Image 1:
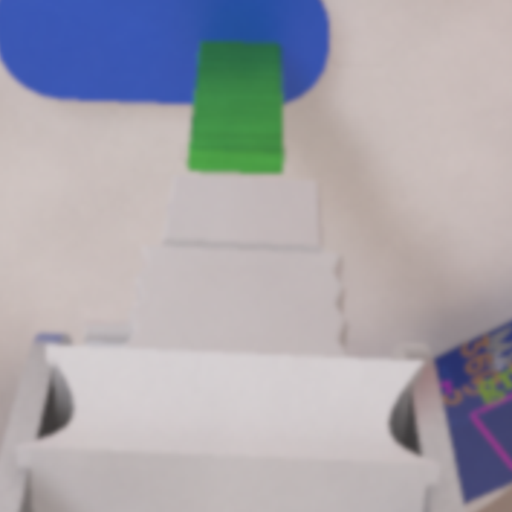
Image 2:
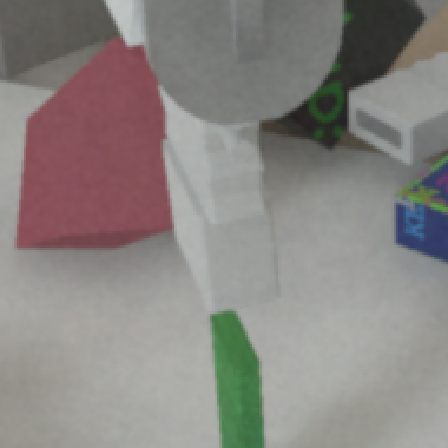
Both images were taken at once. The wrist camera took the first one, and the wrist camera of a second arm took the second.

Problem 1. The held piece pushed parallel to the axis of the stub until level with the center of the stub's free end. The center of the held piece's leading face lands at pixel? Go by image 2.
(231, 332)
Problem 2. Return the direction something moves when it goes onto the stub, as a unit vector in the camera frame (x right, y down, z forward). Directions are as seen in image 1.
[0.00, -0.50, 0.87]
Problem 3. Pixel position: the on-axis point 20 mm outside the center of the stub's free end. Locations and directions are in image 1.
(232, 240)
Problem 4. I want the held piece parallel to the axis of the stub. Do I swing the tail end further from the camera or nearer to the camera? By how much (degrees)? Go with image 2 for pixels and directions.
Further, 2 degrees
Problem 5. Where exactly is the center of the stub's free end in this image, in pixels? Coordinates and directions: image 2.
(234, 339)
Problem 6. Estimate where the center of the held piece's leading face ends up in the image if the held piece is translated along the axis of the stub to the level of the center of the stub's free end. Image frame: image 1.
(246, 162)
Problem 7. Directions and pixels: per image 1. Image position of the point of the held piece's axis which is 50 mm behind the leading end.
(230, 463)
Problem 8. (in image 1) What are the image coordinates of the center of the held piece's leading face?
(245, 207)
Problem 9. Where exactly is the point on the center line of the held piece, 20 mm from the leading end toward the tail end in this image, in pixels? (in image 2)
(212, 147)
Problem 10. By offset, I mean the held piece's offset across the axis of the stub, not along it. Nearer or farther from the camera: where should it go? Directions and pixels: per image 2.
nearer
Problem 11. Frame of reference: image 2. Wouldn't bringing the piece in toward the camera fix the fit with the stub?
Yes
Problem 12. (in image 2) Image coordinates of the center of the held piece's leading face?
(226, 266)
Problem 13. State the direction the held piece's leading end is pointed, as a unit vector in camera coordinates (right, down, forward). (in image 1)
[0.01, -0.46, 0.89]
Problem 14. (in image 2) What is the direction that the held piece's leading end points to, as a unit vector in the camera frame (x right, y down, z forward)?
[0.02, 0.75, 0.66]
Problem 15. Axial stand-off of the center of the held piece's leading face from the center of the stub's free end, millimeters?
11.9 mm
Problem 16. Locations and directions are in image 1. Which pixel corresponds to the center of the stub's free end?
(235, 162)
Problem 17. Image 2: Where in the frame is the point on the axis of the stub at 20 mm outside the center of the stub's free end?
(226, 225)
